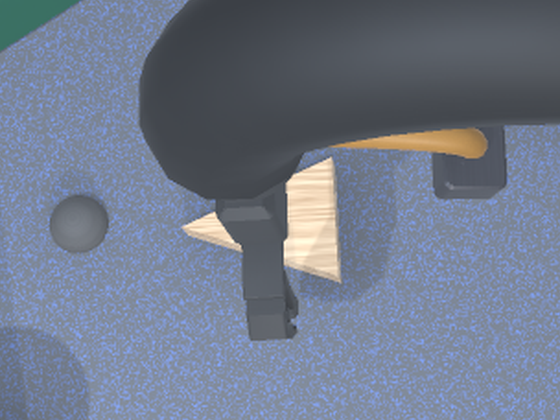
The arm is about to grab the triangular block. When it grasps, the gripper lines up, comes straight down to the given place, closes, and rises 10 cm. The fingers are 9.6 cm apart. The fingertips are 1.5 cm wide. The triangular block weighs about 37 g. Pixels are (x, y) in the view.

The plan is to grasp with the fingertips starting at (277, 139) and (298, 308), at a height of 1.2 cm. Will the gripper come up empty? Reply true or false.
false
